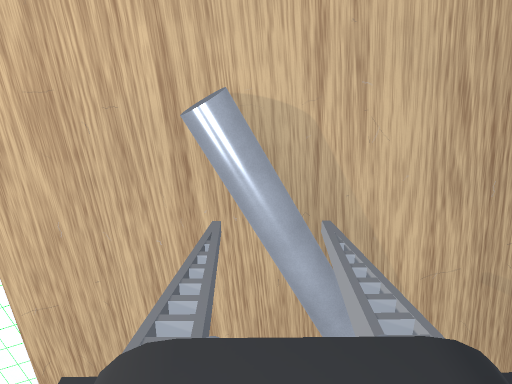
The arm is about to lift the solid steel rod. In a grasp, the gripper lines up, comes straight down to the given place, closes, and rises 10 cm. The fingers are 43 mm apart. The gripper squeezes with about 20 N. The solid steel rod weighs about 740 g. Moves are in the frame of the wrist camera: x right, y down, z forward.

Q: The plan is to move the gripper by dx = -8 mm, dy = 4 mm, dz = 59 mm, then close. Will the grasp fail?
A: Yes

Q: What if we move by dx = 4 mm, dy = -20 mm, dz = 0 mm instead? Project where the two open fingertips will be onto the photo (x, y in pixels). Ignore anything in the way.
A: [229, 179] and [329, 179]

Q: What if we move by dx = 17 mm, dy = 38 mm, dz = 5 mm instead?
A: [260, 311] and [357, 311]

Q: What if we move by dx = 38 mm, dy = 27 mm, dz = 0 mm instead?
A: [310, 290] and [410, 290]

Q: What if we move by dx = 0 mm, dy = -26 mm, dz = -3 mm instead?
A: [220, 165] and [322, 165]
